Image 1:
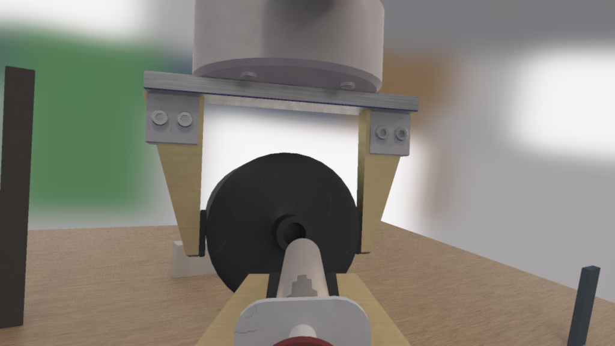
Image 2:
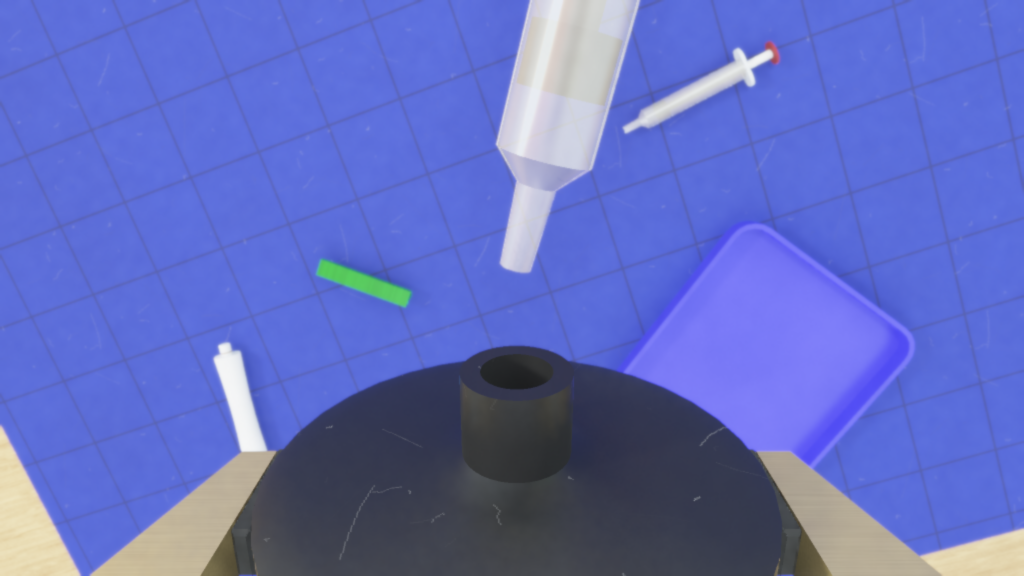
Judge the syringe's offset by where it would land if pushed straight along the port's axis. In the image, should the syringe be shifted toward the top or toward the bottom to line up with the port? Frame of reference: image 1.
Toward the top

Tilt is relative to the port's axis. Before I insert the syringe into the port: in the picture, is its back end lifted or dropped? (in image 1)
Dropped

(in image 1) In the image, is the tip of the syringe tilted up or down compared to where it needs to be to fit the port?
up

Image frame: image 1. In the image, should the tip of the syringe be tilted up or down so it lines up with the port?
down

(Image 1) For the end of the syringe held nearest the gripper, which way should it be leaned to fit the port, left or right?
right

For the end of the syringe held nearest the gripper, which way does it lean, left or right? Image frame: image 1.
left

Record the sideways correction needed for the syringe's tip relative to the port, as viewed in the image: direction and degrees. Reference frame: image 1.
Left, 14°
